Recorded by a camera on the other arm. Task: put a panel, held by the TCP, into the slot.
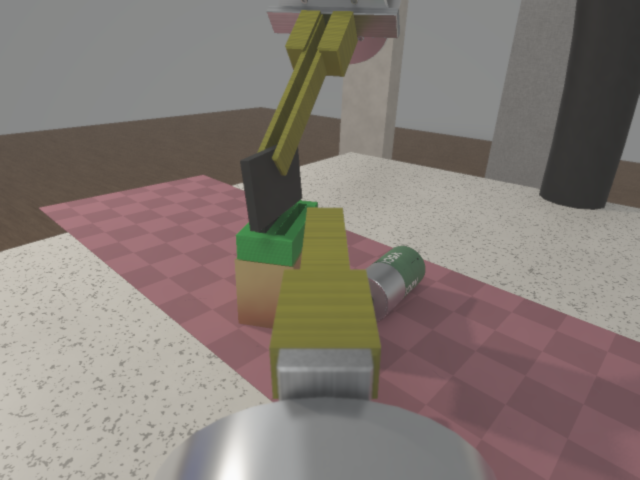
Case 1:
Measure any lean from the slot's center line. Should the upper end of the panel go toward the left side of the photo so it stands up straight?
No
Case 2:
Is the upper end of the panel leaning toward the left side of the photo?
Yes
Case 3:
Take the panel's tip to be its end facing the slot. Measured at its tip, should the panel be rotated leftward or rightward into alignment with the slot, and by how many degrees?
Leftward, 6°
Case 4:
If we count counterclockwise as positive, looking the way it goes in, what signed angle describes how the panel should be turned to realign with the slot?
10°
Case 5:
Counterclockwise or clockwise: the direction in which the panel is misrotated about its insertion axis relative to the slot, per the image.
clockwise
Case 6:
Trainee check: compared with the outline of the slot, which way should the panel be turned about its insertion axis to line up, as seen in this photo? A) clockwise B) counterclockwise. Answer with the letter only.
B
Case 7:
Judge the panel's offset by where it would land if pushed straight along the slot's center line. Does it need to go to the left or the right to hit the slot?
right
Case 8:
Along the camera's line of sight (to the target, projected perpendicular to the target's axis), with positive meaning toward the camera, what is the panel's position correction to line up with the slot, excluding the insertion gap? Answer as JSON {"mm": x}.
{"mm": -24.3}
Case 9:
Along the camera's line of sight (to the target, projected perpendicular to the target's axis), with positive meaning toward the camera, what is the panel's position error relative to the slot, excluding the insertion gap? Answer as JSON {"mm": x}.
{"mm": 24.3}
